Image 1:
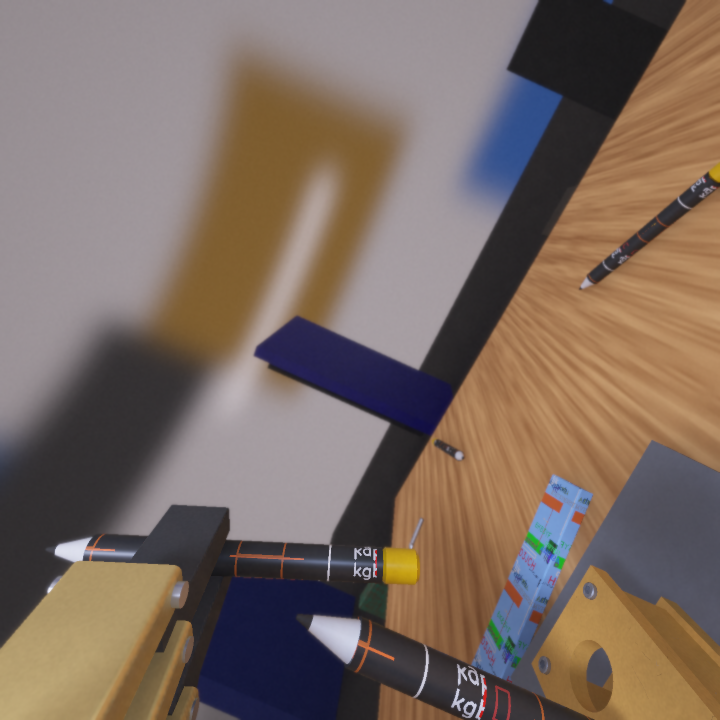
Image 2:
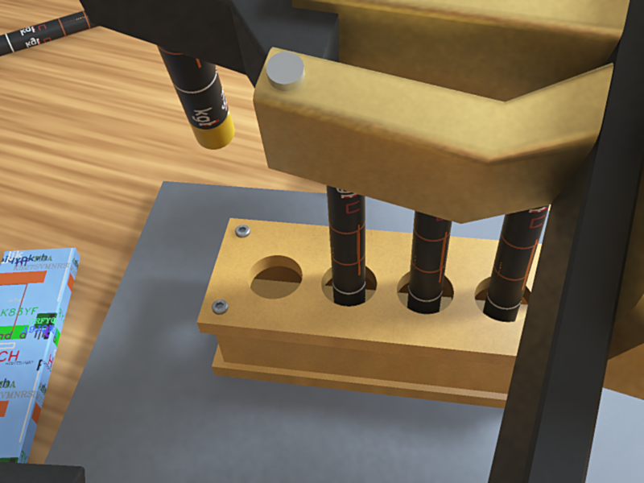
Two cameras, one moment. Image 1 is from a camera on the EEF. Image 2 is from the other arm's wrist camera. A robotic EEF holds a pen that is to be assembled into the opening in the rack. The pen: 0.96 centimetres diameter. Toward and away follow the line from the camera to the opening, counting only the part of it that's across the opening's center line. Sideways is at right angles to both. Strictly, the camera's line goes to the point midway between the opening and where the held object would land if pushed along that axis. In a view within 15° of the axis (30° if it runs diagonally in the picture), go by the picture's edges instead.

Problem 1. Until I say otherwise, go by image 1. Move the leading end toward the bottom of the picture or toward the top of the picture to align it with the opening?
down

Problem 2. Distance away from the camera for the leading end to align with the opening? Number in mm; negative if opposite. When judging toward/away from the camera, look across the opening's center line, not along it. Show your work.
Image 1: leading end at [417, 566], opening at [590, 674]
Image 2: leading end at [215, 133], opening at [275, 276]
Let g be the gap along the axis, d the offset away from image 1's camera, and s the offset downward in image 1
s ≈ -7.4 mm
In image 1 it looks 44.9 mm out along the axis: 0.78 g + 0.63 d + 0.02 s = 44.9
In image 2 it looks -8.5 mm across the axis (right is positive): -0.97 d + 0.25 s = -8.5
Solving: g = 52.2 mm, d = 6.9 mm
Answer: -6.9

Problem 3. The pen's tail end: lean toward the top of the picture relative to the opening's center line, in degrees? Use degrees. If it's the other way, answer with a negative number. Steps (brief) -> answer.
Leading end at [417, 566]
50 mm back along its center line: [249, 558]
If it were straight, that would be at [264, 498]
The difference has a component of 62.0 px toward the bottom of the picture
At about 3.79 px/mm, that's 62.0 / 3.79 = 16.4 mm
Its tail end leans asin(16.4 / 50) = 19° that way, so its leading end points toward the top of the picture
Answer: -19
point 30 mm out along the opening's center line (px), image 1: [491, 630]
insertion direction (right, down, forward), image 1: [0.91, 0.41, 0.01]
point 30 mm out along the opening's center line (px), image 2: [263, 207]
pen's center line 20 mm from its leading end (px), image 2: [199, 88]
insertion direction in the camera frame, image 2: [0.05, 0.64, 0.76]
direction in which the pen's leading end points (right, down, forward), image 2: [0.03, 0.33, 0.94]
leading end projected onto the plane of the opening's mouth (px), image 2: [244, 267]
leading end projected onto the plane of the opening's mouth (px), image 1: [576, 637]

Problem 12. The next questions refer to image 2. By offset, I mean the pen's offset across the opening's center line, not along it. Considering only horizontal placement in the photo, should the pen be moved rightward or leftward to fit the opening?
It should be moved rightward.

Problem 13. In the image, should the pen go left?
No
